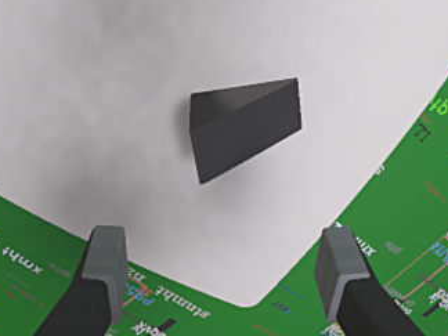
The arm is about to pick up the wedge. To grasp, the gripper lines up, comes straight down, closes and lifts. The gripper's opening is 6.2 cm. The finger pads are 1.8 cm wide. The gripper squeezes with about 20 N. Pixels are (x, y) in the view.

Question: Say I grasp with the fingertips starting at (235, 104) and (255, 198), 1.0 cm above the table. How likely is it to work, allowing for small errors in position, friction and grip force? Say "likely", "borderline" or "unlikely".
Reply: unlikely
